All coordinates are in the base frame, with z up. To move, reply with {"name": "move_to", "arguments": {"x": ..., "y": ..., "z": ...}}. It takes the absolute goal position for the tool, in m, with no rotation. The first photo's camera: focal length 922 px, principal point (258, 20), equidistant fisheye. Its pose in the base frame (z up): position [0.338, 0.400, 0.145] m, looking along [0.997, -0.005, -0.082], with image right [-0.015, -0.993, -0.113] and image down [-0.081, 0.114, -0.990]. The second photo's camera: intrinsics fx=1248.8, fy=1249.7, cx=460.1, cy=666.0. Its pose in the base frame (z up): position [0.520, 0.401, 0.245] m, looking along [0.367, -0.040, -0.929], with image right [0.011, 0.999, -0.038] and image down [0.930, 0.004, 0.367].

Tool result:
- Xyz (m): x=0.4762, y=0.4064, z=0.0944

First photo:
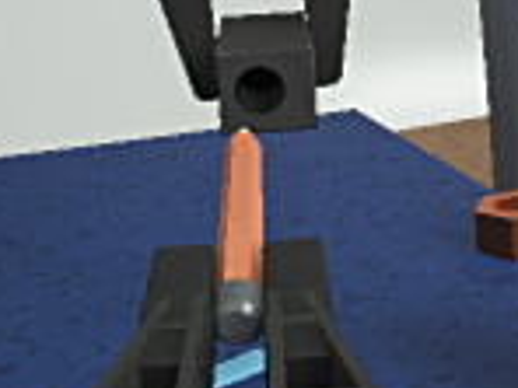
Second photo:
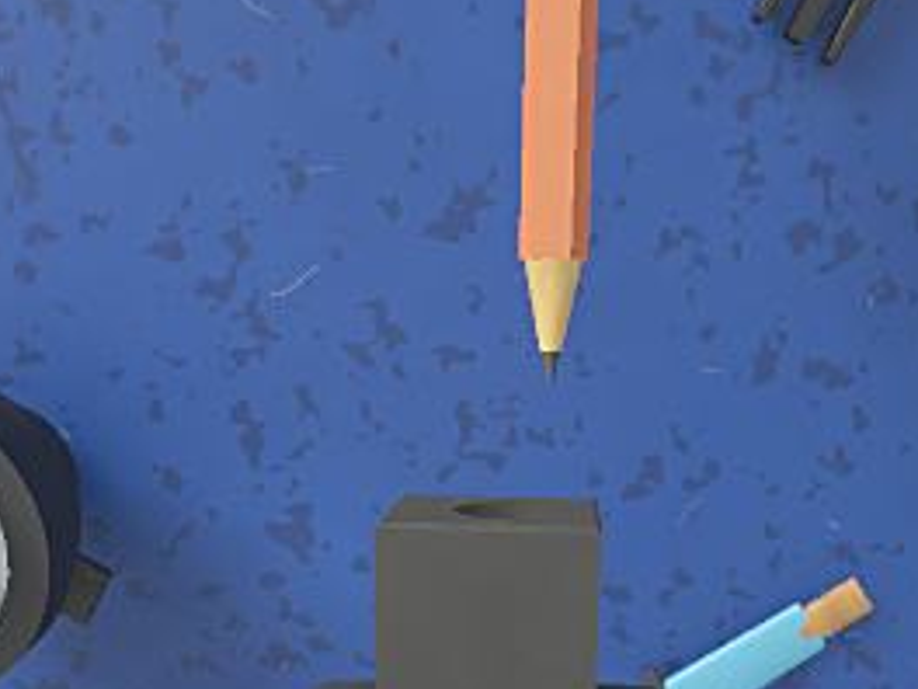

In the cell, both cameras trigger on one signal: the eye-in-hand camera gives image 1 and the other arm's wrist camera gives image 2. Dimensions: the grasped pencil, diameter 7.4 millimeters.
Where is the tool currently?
x=0.4762, y=0.4064, z=0.0944
